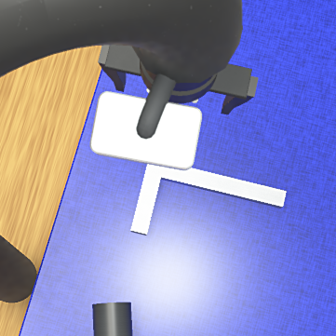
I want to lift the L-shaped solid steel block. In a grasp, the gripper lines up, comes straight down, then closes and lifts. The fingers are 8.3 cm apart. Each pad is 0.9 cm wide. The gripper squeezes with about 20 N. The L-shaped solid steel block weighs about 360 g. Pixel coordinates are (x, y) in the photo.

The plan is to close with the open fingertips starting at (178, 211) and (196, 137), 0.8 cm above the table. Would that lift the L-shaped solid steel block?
Yes.
